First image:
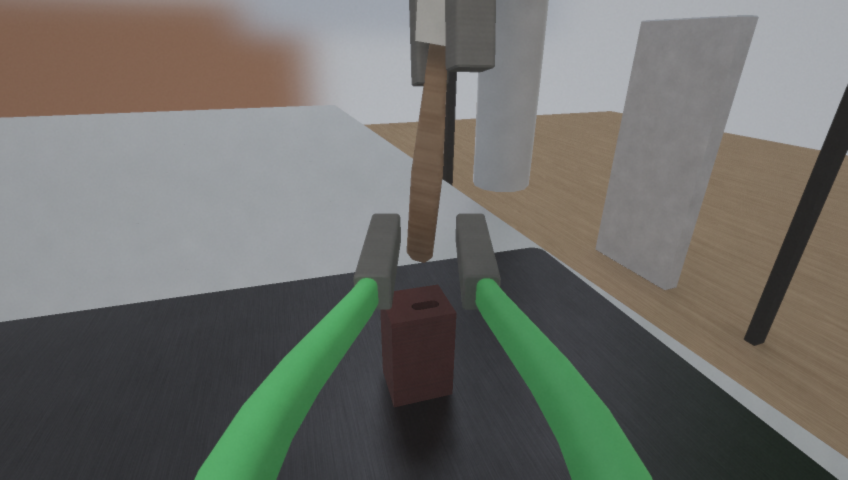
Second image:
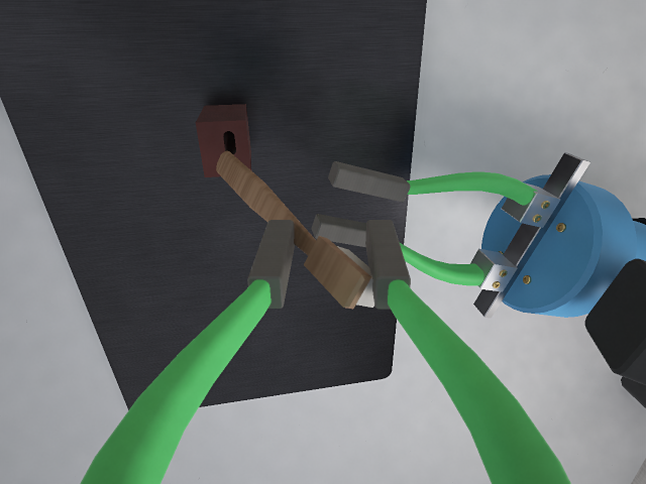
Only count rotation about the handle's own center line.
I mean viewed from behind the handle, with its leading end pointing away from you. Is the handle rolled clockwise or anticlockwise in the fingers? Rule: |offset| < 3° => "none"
clockwise
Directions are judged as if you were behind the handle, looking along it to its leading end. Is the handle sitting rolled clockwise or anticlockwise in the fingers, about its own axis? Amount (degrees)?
clockwise, 33°
